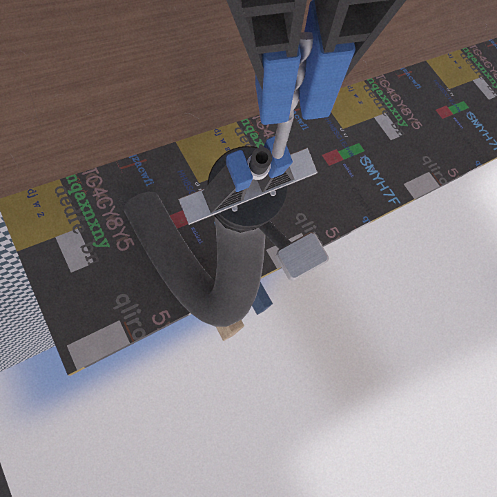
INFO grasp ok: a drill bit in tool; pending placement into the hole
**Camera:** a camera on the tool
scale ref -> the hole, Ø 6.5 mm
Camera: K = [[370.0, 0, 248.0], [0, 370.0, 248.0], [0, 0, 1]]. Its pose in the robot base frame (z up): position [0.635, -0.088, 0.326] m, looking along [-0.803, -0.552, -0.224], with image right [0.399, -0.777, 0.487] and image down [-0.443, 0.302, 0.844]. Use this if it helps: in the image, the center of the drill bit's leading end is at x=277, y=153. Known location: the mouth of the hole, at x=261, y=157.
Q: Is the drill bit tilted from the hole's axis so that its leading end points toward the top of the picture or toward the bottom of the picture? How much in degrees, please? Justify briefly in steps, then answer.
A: Leading end at x=277, y=153
50 mm back along its center line: x=293, y=87
If it were straight, that would be at x=298, y=118
The difference has a component of 31.9 px toward the top of the picture
At about 3.1 px/mm, that's 31.9 / 3.1 = 10.3 mm
Its tail end leans asin(10.3 / 50) = 12° that way, so its leading end points toward the bottom of the picture
=> 12° down
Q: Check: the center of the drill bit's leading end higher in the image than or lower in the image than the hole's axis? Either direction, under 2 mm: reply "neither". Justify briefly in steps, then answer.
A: Leading end at x=277, y=153, hole at x=261, y=157
Gap along the axis ≈ 21.4 mm
Pushed straight in, it lands at x=271, y=163
Its miss has a component of 5.6 px toward the bottom of the picture
Scale that way ≈ 1.95 px/mm
Offset = 5.6 / 1.95 = 2.9 mm
=> Lower
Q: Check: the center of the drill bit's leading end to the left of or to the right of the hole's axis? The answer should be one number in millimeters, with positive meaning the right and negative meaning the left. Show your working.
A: Leading end at x=277, y=153, hole at x=261, y=157
Gap along the axis ≈ 21.4 mm
Pushed straight in, it lands at x=271, y=163
Its miss has a component of 9.9 px to the right
Scale that way ≈ 1.93 px/mm
Offset = 9.9 / 1.93 = 5.1 mm
=> 5.1
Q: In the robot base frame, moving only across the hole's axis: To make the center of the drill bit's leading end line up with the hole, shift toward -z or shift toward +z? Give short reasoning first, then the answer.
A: Move to the right ≈ -5.2 mm, along [0.35, -0.81, 0.47]
Move toward the bottom of the picture ≈ -2.9 mm, along [-0.46, 0.29, 0.84]
z: -5.2 × 0.47 + -2.9 × 0.84 = -4.9 mm
=> -z
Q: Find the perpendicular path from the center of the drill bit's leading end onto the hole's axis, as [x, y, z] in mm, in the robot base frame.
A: [-0.5, 3.4, -4.8]
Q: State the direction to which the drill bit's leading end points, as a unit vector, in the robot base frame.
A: [-0.88, -0.47, -0.08]
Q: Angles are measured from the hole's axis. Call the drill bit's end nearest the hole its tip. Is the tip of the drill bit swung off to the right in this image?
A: Yes.
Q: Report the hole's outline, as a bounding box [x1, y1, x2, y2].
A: [255, 151, 268, 163]
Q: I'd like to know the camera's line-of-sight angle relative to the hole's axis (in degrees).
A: 14
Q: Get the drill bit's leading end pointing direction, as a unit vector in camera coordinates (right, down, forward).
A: [-0.03, 0.18, 0.98]
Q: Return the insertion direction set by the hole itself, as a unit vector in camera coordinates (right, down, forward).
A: [-0.06, -0.02, 1.00]
